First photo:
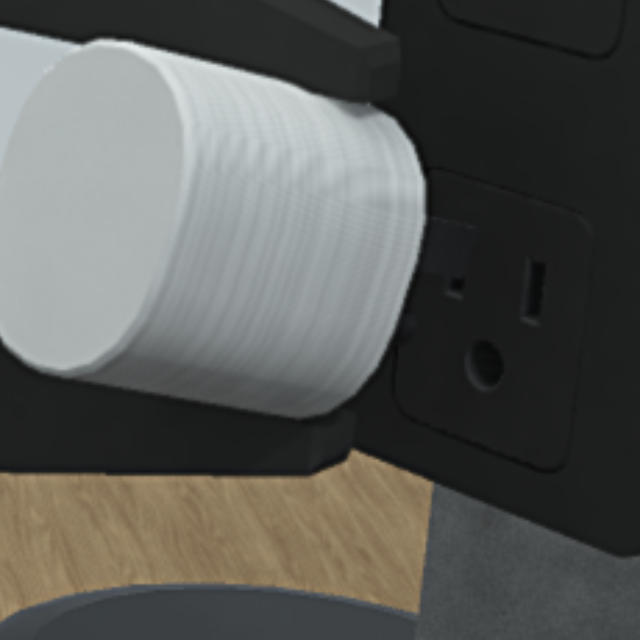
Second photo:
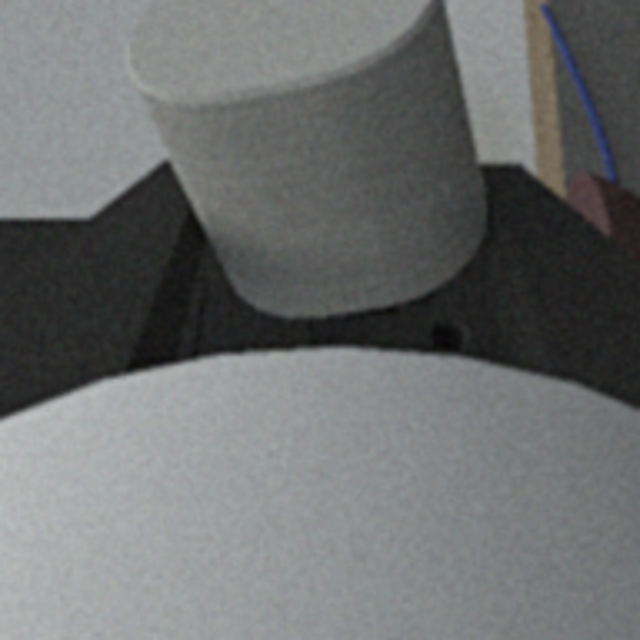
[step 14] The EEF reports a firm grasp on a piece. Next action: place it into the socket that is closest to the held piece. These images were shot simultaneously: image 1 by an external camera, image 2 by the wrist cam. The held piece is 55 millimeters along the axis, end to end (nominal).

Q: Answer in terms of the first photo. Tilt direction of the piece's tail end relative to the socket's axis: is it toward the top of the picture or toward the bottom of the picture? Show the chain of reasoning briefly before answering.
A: Tip at (418, 279)
50 mm back along its center line: (110, 213)
If it were straight, that would be at (97, 327)
The difference has a component of 110.3 px toward the top of the picture
At about 8.9 px/mm, that's 110.3 / 8.9 = 12.4 mm
Its tail end leans asin(12.4 / 50) = 14° that way, so its tip points toward the bottom of the picture
Answer: up
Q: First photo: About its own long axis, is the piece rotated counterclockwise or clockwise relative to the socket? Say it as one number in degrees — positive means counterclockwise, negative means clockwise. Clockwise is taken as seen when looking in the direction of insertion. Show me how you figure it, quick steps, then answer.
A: Across its tip, its midline runs from (397, 344) to (439, 214)
Matched to the socket, that would run from (398, 345) to (438, 214)
So it's rolled about 1° clockwise
Answer: -1
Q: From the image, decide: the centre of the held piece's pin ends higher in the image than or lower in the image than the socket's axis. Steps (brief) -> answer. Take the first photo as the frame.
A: Tip at (418, 279), socket at (489, 318)
Gap along the axis ≈ 10.5 mm
Pushed straight in, it lands at (481, 270)
Its miss has a component of 49.2 px toward the top of the picture
Scale that way ≈ 8.23 px/mm
Offset = 49.2 / 8.23 = 6.0 mm
Answer: higher
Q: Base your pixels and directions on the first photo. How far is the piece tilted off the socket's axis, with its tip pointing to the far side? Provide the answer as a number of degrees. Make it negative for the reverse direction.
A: 4
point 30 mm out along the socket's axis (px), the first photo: (306, 348)
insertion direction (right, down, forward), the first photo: [0.83, -0.12, 0.54]
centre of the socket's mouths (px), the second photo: (412, 335)
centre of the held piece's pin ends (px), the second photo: (381, 302)
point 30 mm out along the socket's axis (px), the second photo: (424, 197)
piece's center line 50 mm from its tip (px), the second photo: (290, 38)
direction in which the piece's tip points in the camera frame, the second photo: [0.23, 0.74, 0.64]
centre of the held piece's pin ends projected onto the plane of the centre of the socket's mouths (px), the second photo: (379, 347)
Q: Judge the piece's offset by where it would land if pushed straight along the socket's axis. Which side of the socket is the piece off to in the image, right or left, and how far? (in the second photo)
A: Left, 5.2 mm
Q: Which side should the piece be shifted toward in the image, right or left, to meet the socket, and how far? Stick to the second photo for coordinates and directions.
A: Right, 5.2 mm
